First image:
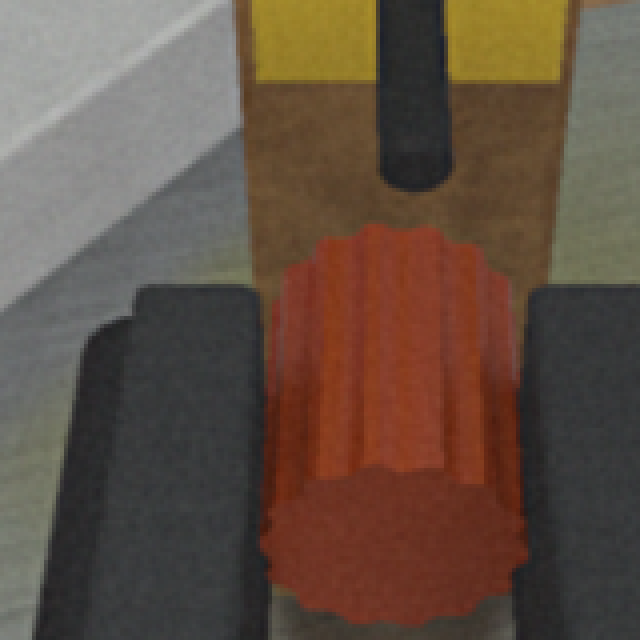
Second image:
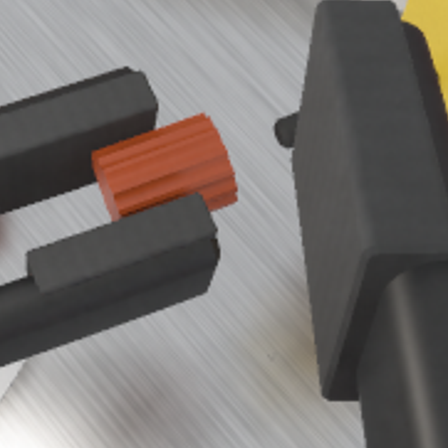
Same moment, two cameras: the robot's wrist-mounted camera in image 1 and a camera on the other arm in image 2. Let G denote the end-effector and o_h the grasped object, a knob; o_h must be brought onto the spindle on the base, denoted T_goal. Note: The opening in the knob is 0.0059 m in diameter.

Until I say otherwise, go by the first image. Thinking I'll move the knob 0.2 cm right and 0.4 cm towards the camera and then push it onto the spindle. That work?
Yes. It's already straight, so go ahead.
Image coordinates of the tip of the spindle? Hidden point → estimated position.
(415,172)
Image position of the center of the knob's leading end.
(393,313)
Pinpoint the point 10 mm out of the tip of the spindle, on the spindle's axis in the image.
(418,267)
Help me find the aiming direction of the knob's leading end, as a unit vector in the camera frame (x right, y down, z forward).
[0.01, -0.78, 0.63]
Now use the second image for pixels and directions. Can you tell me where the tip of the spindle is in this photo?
(278,135)
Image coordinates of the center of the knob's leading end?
(218,158)
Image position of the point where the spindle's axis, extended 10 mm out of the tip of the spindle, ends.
(226,155)
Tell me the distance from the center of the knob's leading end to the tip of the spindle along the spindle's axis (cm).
1.1 cm
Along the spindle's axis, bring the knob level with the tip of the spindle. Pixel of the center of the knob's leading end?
(272,137)
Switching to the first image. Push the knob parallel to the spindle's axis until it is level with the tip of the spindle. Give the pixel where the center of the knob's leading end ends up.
(392,213)
